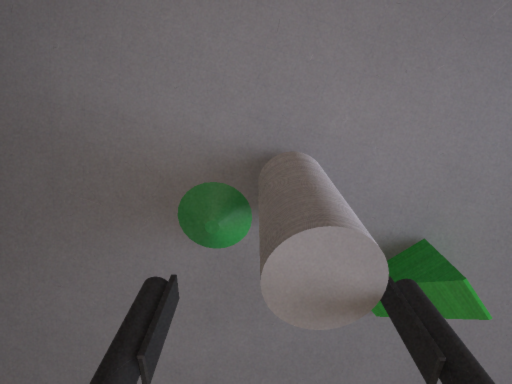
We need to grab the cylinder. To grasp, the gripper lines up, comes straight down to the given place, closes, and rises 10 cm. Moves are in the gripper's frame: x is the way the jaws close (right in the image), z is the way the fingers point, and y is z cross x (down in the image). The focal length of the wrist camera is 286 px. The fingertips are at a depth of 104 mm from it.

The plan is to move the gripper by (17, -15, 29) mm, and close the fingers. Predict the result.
It's held firmly, and lifts cleanly.

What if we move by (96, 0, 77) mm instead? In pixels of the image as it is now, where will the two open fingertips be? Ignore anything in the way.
(365, 202) and (484, 203)

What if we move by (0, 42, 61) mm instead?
(209, 273) and (329, 274)

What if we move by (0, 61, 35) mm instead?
(203, 332) and (336, 333)

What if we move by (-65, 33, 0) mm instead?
(23, 350) and (206, 351)

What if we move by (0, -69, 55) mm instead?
(195, 79) and (358, 81)

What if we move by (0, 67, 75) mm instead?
(213, 290) and (320, 291)

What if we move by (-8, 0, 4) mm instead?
(158, 279) and (355, 280)
